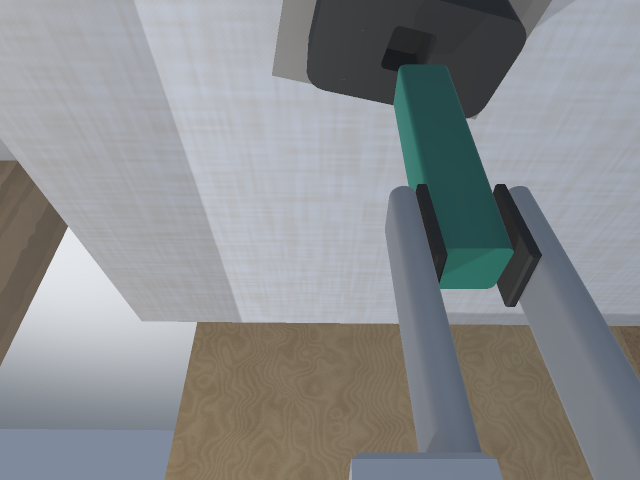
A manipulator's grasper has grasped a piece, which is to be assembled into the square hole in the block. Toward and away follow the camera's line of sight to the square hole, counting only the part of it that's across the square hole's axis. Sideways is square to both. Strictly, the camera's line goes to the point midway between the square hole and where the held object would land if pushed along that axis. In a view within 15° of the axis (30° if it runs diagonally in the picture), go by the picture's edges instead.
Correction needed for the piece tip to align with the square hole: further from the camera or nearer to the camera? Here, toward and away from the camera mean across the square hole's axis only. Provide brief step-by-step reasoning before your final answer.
Tip at (419, 87), square hole at (408, 52)
Gap along the axis ≈ 15.9 mm
Pushed straight in, it lands at (413, 58)
Its miss has a component of 7.6 px further from the camera
Scale that way ≈ 2.79 px/mm
Offset = 7.6 / 2.79 = 2.7 mm
Final answer: nearer
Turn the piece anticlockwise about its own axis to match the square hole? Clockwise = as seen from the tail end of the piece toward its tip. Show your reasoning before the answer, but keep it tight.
Across its tip, its midline runs from (395, 87) to (443, 87)
Matched to the square hole, that would run from (397, 82) to (441, 92)
So it's rolled about 14° anticlockwise
Final answer: no
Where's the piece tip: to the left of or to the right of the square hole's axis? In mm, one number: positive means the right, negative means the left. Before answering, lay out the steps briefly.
Tip at (419, 87), square hole at (408, 52)
Gap along the axis ≈ 15.9 mm
Pushed straight in, it lands at (413, 58)
Its miss has a component of 3.0 px to the right
Scale that way ≈ 3.22 px/mm
Offset = 3.0 / 3.22 = 0.9 mm
Final answer: 0.9
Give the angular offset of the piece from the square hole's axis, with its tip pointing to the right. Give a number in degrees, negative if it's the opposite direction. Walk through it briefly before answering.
Tip at (419, 87)
50 mm back along its center line: (451, 208)
If it were straight, that would be at (448, 213)
The difference has a component of 4.1 px to the right
At about 4.57 px/mm, that's 4.1 / 4.57 = 0.9 mm
Its tail end leans asin(0.9 / 50) = 1° that way, so its tip points to the left
Final answer: -1
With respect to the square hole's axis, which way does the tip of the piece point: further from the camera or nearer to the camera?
further
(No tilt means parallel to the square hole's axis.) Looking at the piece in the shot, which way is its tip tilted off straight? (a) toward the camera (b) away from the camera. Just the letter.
b
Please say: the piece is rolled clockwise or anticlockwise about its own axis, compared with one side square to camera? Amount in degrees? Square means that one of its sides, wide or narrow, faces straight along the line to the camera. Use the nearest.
22 deg clockwise
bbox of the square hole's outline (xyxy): [379, 24, 439, 77]
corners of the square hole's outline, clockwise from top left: (395, 24), (439, 35), (420, 77), (379, 67)
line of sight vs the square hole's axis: 31 deg
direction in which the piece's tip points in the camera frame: [0.00, -0.77, 0.64]
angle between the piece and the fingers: 7 deg
